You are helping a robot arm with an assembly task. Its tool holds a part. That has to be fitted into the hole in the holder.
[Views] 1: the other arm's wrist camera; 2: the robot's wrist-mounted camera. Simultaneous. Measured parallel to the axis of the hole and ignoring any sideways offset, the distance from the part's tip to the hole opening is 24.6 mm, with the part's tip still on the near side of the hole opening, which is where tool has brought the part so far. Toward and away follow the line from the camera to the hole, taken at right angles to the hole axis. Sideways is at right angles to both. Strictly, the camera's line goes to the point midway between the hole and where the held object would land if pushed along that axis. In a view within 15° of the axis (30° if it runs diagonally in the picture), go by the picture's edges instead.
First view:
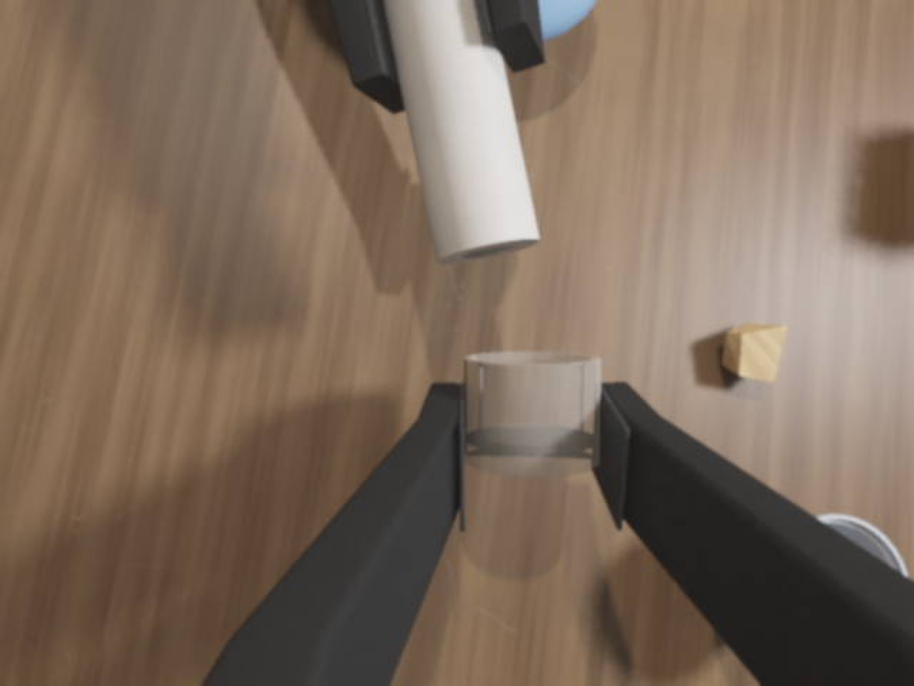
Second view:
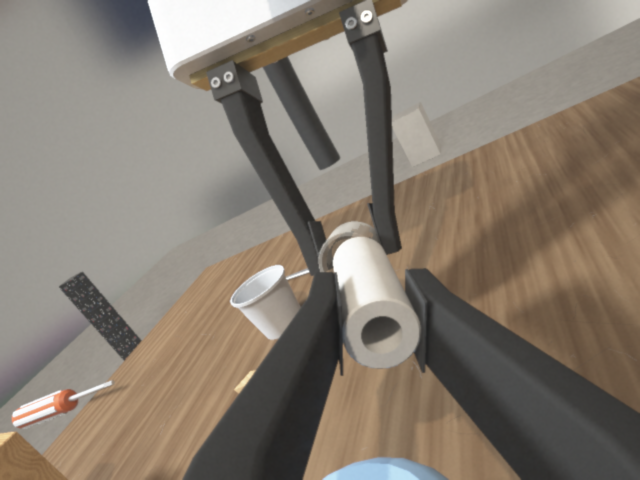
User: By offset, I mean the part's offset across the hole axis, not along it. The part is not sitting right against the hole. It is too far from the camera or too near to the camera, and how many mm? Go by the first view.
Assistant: Too near to the camera, by 6.4 mm.
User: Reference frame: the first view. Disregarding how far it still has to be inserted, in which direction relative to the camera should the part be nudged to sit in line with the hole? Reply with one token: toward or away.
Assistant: away
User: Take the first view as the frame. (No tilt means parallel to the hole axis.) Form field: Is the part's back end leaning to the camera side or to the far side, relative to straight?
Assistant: The back end leans 4° to the far side.
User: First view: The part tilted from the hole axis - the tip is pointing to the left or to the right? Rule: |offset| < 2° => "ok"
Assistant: right
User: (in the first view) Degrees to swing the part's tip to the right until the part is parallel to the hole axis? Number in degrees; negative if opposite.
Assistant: -12
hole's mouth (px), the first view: (531, 357)
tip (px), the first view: (487, 252)
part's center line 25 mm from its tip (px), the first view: (465, 144)
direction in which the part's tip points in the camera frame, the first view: [0.20, 0.98, 0.00]
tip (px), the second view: (360, 262)
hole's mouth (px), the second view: (349, 263)
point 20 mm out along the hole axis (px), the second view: (343, 276)
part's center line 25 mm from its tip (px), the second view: (366, 283)
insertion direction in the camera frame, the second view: [0.20, -0.26, 0.94]
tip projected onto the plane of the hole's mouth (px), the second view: (365, 247)
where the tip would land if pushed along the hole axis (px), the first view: (487, 359)
